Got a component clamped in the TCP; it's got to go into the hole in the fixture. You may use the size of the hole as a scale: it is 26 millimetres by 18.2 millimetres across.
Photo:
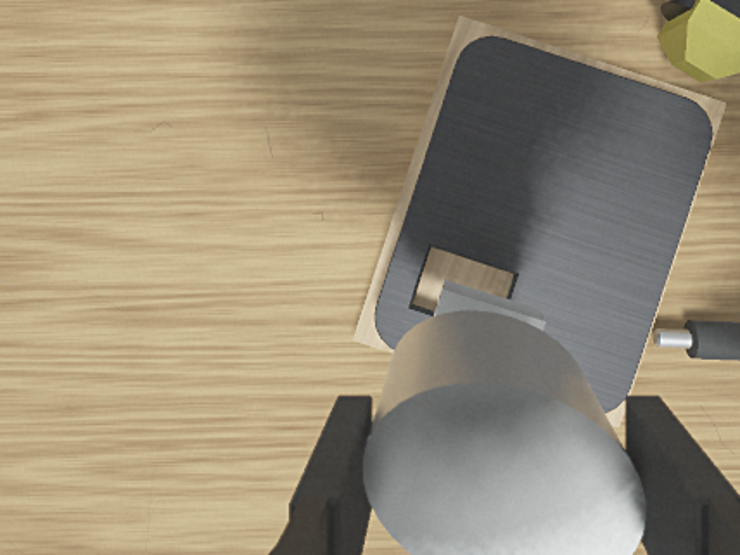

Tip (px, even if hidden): (481, 325)
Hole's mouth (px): (463, 290)
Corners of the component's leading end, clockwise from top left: (446, 280), (536, 308), (516, 370), (427, 342)
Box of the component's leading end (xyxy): [427, 280, 536, 370]
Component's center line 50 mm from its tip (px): (494, 422)
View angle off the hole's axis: 15 deg
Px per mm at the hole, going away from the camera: 3.4

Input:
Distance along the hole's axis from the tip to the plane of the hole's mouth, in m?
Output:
Can't tell exactly from nearly end-on: about 0.007 to 0.026 m. A side view would help.
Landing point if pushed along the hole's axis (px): (478, 303)

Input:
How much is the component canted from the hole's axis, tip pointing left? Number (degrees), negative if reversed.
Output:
0

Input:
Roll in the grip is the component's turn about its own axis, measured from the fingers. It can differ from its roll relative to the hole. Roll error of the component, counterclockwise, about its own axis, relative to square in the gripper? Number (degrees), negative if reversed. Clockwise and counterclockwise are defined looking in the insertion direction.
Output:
-17

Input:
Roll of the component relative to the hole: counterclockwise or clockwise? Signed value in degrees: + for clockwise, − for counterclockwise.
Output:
-1

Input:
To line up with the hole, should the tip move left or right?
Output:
Left

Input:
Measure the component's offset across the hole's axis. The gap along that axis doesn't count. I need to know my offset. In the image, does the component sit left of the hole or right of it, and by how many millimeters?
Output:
Right of it, 4 mm

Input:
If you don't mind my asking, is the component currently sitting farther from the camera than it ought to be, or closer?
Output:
farther
